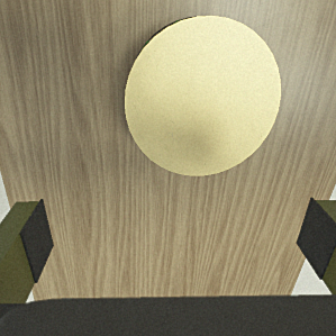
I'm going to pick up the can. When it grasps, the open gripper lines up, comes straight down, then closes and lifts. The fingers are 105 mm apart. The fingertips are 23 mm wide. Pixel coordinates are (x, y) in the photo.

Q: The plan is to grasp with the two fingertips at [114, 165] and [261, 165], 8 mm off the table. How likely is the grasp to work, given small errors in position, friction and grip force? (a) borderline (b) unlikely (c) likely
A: b
